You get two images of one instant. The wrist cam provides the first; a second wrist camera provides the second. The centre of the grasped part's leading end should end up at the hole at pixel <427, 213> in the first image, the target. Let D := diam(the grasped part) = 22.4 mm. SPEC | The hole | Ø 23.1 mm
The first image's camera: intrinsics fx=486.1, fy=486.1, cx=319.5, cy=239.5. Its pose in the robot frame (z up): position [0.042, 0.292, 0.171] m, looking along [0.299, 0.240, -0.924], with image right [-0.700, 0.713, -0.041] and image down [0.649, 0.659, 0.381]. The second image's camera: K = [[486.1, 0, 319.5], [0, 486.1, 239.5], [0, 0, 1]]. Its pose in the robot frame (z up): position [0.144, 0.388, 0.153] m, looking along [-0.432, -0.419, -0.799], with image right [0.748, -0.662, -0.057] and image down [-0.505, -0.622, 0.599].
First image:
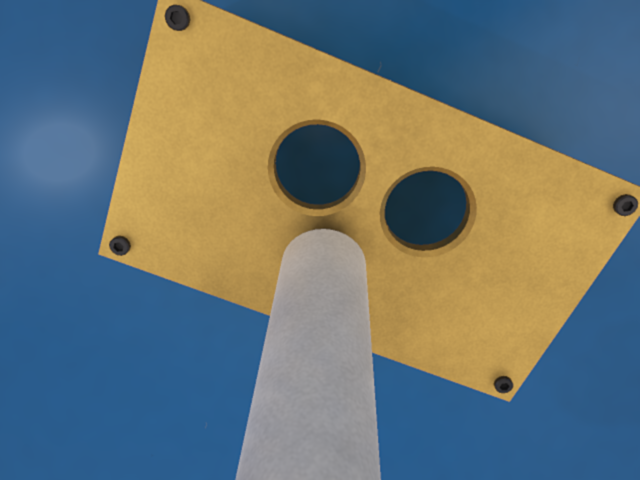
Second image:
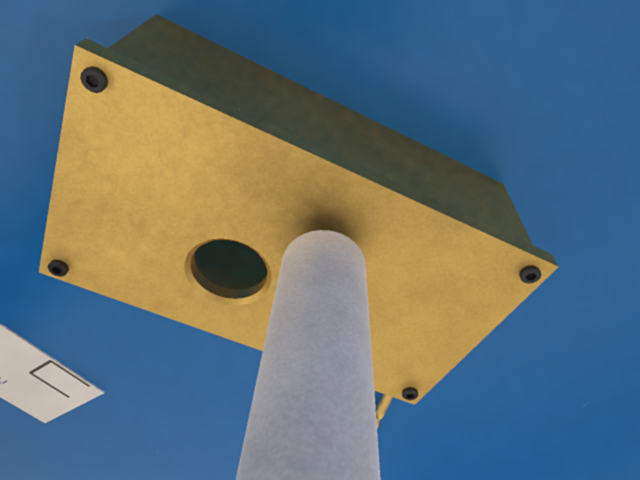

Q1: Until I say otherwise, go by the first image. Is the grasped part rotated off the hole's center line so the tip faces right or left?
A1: Right

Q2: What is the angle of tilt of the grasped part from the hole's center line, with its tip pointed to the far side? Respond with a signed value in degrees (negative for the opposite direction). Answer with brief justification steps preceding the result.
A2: Tip at [323, 262]
50 mm back along its center line: [313, 409]
If it were straight, that would be at [314, 382]
The difference has a component of 28.0 px to the far side
At about 4.57 px/mm, that's 28.0 / 4.57 = 6.1 mm
Its back end leans asin(6.1 / 50) = 7° that way, so its tip points to the near side
Final answer: -7

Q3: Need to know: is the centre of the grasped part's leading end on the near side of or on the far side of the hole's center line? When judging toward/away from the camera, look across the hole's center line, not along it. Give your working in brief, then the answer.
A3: The first image: tip at [323, 262], hole at [427, 213]
The second image: tip at [323, 263], hole at [228, 273]
Let g be the gap along the axis, d the offset away from the first image's camera, and s the offset to the right in the first image
s ≈ -29.7 mm
In the first image it looks -0.4 mm out along the axis: 0.37 g + 0.89 d + 0.28 s = -0.4
In the second image it looks -10.1 mm out along the axis: 0.68 g - 0.65 d + 0.33 s = -10.1
Solving: g = 5.8 mm, d = 6.5 mm
Final answer: Far side
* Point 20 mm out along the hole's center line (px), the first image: [441, 242]
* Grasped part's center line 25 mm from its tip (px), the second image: [319, 322]
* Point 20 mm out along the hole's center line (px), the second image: [212, 323]
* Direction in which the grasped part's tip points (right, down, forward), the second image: [0.04, -0.49, 0.87]
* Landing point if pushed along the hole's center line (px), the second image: [324, 249]
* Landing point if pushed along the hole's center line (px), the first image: [324, 253]

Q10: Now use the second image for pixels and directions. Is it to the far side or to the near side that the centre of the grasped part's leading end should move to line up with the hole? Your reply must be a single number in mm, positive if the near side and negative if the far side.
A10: -16.0

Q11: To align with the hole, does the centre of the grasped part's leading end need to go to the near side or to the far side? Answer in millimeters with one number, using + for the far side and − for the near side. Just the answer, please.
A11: 16.0

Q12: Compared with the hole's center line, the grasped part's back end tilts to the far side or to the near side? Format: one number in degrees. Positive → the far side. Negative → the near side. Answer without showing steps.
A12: -7
